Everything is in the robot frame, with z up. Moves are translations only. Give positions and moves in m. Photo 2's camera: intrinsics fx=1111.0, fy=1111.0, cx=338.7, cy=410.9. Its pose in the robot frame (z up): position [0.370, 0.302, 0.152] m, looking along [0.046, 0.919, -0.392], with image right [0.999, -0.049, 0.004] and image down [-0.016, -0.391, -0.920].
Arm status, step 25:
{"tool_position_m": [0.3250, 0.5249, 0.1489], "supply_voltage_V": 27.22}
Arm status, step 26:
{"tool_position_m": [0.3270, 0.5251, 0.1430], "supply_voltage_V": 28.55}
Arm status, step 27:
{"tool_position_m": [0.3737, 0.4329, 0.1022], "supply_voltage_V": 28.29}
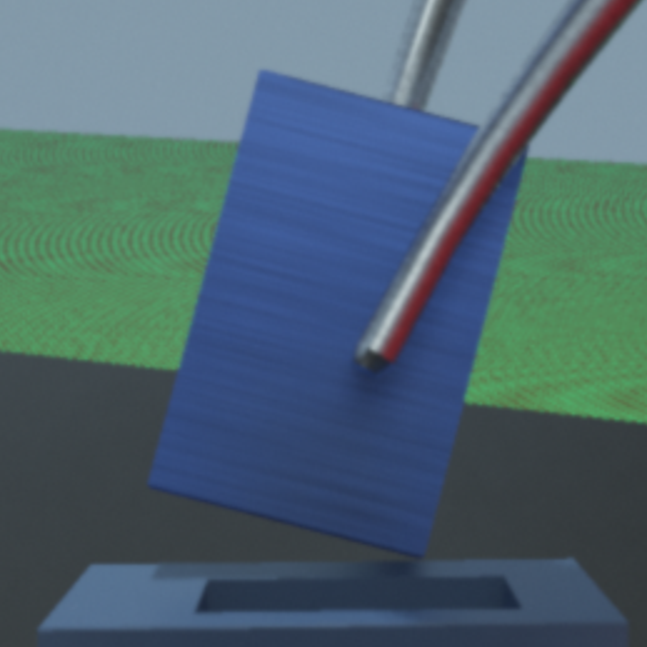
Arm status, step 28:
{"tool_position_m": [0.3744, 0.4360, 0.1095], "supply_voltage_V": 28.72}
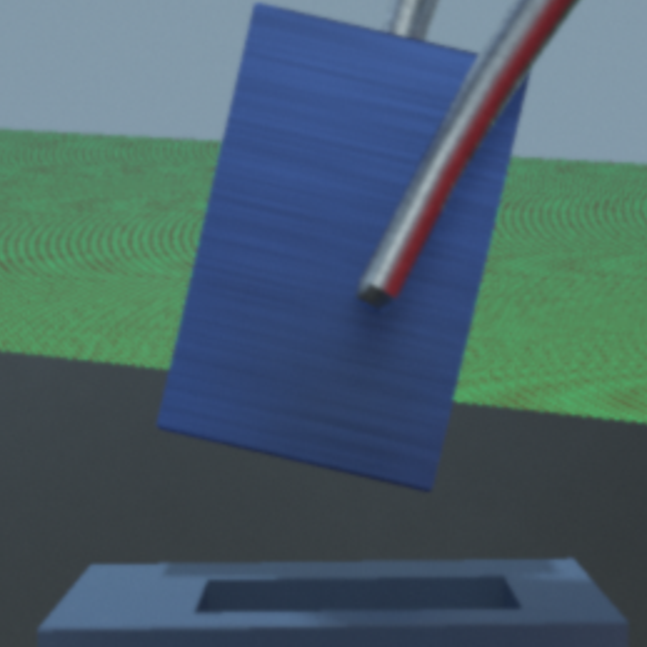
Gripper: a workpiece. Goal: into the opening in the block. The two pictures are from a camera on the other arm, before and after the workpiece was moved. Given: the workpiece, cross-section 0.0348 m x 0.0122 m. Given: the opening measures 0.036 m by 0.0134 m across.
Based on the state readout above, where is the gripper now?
[0.3744, 0.4360, 0.1095]
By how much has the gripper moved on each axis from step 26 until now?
[0.0474, -0.0891, -0.0335]
